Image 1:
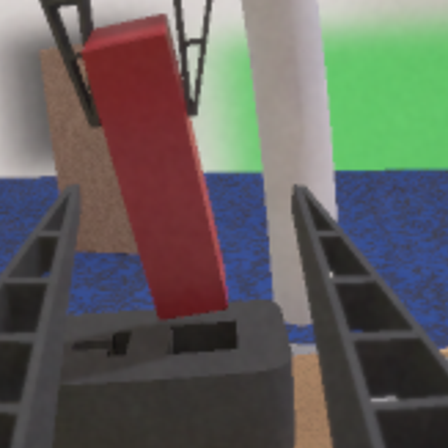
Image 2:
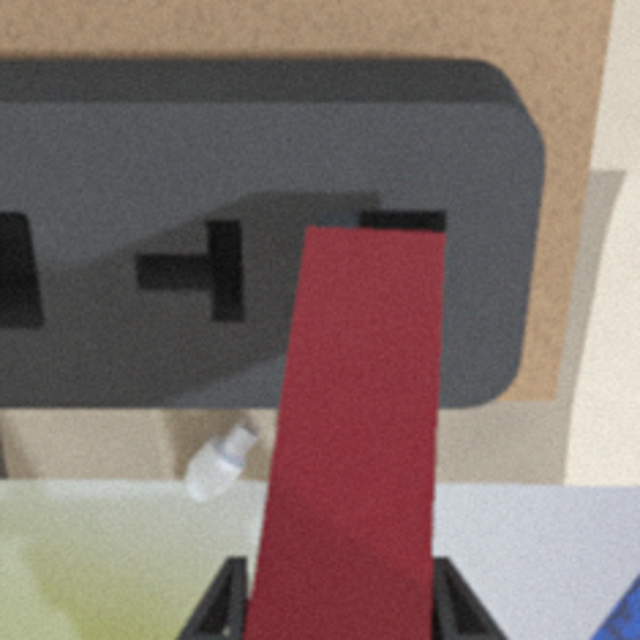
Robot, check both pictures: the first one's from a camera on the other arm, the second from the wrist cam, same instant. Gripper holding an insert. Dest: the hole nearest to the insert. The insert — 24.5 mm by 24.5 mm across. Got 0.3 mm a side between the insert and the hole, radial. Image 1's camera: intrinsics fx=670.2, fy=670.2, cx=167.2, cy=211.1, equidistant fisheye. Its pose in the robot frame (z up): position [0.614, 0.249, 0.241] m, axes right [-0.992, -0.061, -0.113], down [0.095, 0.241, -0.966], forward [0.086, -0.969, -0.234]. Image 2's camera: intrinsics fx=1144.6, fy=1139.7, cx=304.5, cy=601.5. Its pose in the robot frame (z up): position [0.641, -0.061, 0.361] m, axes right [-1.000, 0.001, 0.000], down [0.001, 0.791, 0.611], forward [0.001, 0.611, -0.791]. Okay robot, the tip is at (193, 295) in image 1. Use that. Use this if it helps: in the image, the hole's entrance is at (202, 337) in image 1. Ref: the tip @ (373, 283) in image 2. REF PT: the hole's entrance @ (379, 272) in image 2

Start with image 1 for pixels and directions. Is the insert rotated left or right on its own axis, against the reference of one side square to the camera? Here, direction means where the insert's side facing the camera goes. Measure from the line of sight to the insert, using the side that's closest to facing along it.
Left
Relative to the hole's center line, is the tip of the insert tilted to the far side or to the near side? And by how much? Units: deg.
16 degrees to the far side
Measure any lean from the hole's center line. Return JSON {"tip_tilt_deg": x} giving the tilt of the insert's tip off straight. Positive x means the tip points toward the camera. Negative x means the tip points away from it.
{"tip_tilt_deg": -16}
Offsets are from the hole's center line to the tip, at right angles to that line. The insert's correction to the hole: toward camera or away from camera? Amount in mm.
Toward camera, 4.0 mm.
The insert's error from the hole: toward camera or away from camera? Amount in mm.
Away from camera, 4.0 mm.
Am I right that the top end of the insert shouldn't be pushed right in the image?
No
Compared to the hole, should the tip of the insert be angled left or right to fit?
Left.
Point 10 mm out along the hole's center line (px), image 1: (200, 311)
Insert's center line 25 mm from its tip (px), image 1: (178, 238)
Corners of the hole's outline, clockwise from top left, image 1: (170, 326), (235, 320), (238, 349), (166, 354)
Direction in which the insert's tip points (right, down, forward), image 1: [0.22, 0.85, 0.48]
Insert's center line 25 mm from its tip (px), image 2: (365, 374)
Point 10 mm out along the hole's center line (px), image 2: (382, 292)
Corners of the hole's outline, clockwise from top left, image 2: (317, 210), (447, 210), (438, 331), (316, 331)
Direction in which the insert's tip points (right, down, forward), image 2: [0.09, -0.80, 0.59]
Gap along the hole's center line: 15.0 mm
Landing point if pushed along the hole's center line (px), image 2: (370, 253)
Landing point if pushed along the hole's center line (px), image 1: (197, 333)
